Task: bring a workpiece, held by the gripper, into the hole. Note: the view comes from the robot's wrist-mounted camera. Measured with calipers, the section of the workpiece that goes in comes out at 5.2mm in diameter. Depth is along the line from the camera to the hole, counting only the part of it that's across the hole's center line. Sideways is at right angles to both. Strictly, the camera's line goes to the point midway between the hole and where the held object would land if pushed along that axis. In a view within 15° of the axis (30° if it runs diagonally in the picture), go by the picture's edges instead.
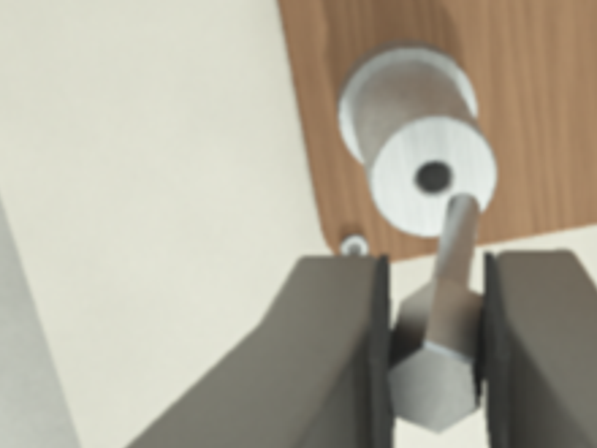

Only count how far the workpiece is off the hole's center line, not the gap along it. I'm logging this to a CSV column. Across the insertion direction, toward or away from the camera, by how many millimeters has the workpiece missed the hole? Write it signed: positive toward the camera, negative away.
-2
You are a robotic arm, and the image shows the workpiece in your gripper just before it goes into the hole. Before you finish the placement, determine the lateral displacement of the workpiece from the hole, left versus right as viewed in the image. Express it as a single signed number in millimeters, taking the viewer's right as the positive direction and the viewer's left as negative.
+2 mm
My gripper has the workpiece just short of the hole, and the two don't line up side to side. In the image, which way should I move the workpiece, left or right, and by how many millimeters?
Left, 2 mm
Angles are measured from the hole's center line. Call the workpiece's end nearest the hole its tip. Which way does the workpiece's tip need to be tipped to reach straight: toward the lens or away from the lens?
Toward the lens, by 9.5°.
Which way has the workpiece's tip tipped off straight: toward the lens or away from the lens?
Away from the lens, by 9.5°.
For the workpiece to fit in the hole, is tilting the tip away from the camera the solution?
No
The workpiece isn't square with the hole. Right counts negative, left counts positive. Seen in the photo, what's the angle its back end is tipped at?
11.0°
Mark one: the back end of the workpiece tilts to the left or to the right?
left
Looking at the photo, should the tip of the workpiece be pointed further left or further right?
It should be pointed further left.
